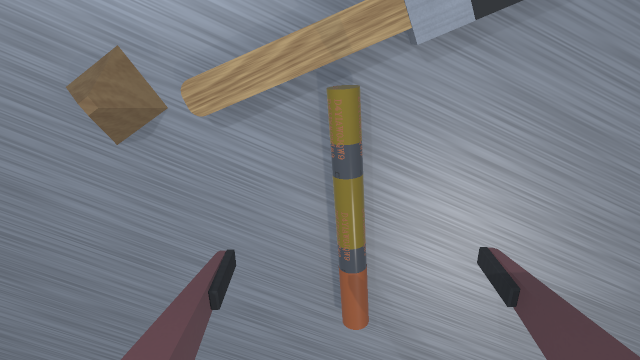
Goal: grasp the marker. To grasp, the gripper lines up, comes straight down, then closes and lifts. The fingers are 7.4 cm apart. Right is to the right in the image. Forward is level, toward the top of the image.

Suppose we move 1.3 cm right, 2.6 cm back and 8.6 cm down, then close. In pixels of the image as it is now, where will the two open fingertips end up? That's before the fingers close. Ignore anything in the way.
(296, 210) and (430, 209)

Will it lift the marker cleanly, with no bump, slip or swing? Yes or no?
Yes

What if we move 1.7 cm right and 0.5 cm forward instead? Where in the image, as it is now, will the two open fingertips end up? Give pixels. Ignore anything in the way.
(290, 242) and (536, 239)

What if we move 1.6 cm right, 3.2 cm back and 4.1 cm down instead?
(297, 267) and (464, 266)

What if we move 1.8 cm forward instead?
(230, 203) and (487, 200)

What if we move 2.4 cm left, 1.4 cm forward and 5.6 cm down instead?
(206, 158) and (375, 156)

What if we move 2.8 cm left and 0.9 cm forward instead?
(139, 230) and (388, 227)

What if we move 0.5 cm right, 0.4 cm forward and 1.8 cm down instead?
(260, 217) and (473, 215)

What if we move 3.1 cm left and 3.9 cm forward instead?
(108, 132) and (384, 128)

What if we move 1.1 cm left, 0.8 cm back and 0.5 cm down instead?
(206, 270) and (433, 268)
